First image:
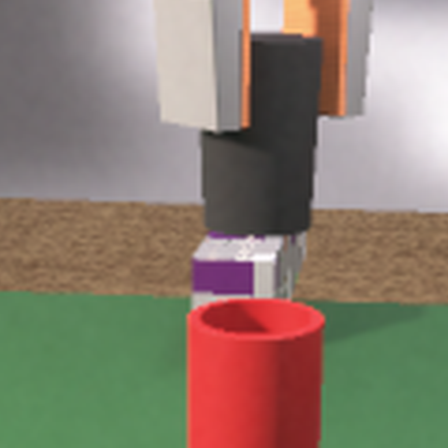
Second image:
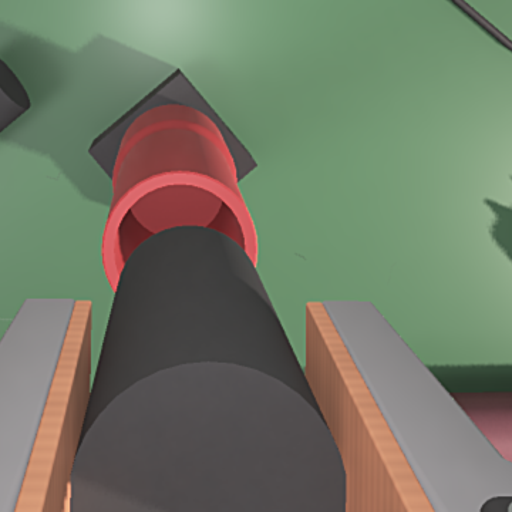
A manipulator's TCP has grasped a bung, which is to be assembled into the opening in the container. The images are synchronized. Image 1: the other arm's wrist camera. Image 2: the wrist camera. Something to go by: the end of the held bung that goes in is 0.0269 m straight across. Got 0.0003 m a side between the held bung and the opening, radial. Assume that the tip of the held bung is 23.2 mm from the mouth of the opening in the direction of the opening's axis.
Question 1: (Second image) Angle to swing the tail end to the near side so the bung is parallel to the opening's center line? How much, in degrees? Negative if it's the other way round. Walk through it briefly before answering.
Tip at (189, 298)
30 mm back along its center line: (200, 414)
If it were straight, that would be at (200, 414)
The difference has a component of 0.0 px to the near side
At about 8.18 px/mm, that's 0.0 / 8.18 = 0.0 mm
Its tail end leans asin(0.0 / 30) = 0° that way
Answer: 0
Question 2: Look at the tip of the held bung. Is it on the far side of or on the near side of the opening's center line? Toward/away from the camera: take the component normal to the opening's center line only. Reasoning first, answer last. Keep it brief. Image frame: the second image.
The second image: tip at (189, 298), opening at (179, 249)
The first image: tip at (257, 224), opening at (256, 316)
Let g be the gap along the axis, d the offset away from the second image's camera, and s the offset to the right in the second image
s ≈ 1.0 mm
In the second image it looks 7.9 mm out along the axis: 0.37 g + 0.93 d - 0.01 s = 7.9
In the first image it looks 21.7 mm out along the axis: 0.95 g + 0.2 d - 0.23 s = 21.7
Solving: g = 23.2 mm, d = -0.7 mm
Answer: Near side
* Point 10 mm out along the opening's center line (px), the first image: (257, 277)
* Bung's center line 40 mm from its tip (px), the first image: (260, 52)
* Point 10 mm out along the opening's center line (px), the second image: (181, 270)
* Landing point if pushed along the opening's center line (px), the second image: (184, 246)
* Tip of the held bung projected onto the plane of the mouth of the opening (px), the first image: (255, 318)
